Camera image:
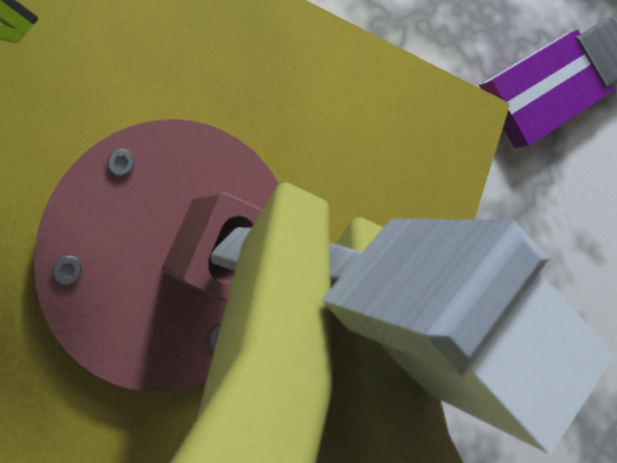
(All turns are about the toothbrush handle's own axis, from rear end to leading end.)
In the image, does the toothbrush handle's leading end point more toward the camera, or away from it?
Away
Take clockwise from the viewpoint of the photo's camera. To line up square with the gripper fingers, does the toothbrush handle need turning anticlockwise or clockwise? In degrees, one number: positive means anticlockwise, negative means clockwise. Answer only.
22
